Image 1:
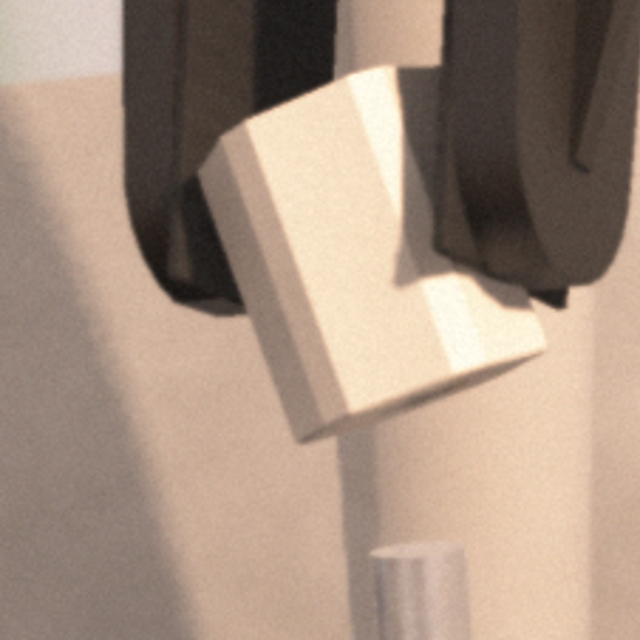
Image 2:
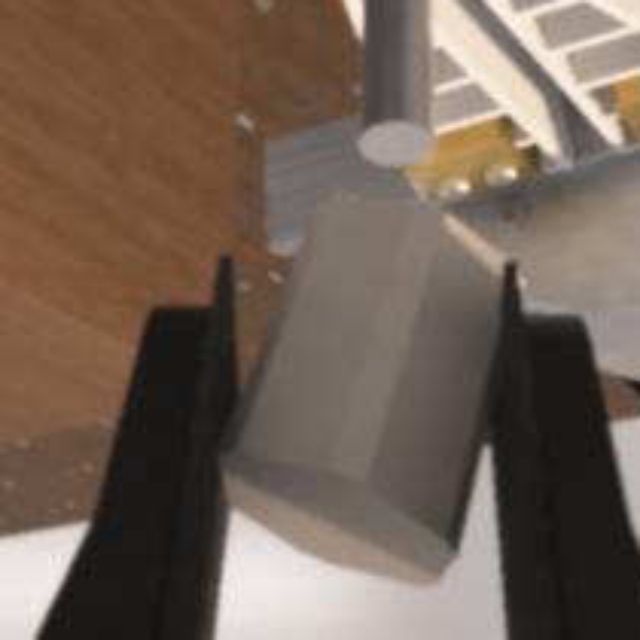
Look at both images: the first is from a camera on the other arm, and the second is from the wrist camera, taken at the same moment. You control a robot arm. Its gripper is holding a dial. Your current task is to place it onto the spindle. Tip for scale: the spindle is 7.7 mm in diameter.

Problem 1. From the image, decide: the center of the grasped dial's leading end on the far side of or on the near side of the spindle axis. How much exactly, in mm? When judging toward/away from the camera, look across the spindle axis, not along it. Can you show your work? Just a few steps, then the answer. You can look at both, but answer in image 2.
Image 2: leading end at [412, 258], spindle at [397, 144]
Image 1: leading end at [421, 399], spindle at [418, 549]
Let g be the gap along the axis, d the offset away from image 2's camera, and s the offset to the right in image 2
s ≈ 1.4 mm
In image 2 it looks 9.9 mm out along the axis: 0.83 g + 0.56 d = 9.9
In image 1 it looks 11.6 mm out along the axis: 0.99 g - 0.14 d - 0.07 s = 11.6
Solving: g = 11.8 mm, d = 0.1 mm
Answer: 0.1 mm to the far side

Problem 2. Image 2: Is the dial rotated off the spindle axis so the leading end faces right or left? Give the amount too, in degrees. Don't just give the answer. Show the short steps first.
Leading end at [412, 258]
20 mm back along its center line: [339, 487]
If it were straight, that would be at [415, 499]
The difference has a component of 76.1 px left
At about 12.8 px/mm, that's 76.1 / 12.8 = 5.9 mm
Its back end leans asin(5.9 / 20) = 17° that way, so its leading end points right
Answer: 17 degrees right

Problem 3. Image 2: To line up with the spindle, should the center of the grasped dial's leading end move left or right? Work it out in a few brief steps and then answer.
Leading end at [412, 258], spindle at [397, 144]
Gap along the axis ≈ 11.9 mm
Pushed straight on, it lands at [411, 145]
Its miss has a component of 14.0 px right
Scale that way ≈ 10.17 px/mm
Offset = 14.0 / 10.17 = 1.4 mm
Answer: left
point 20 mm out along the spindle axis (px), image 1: [398, 294]
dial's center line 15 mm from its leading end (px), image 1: [355, 216]
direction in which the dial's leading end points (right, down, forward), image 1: [0.34, 0.94, 0.04]
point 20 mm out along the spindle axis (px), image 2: [397, 347]
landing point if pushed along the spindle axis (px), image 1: [432, 549]
